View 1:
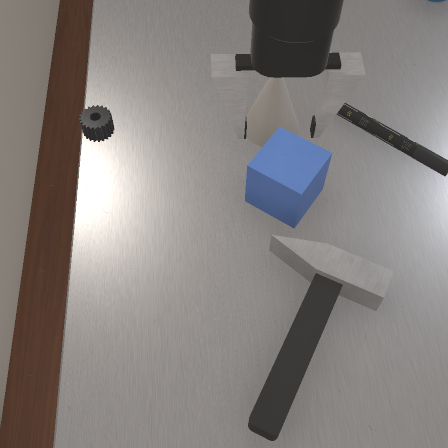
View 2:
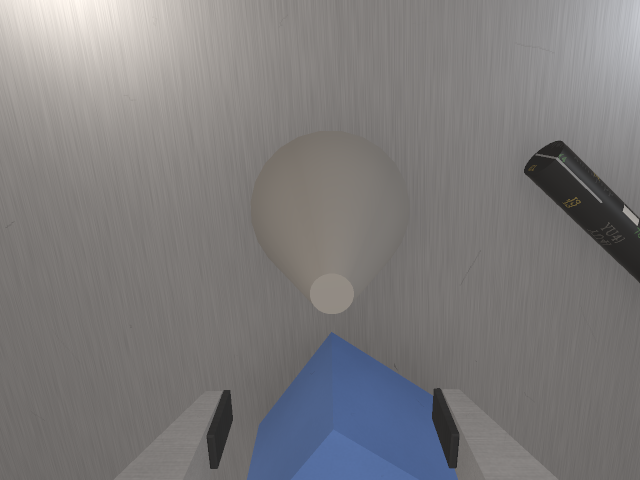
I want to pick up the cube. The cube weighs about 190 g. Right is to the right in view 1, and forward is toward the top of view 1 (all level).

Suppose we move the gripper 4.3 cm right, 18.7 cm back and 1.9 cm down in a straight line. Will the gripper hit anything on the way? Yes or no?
Yes
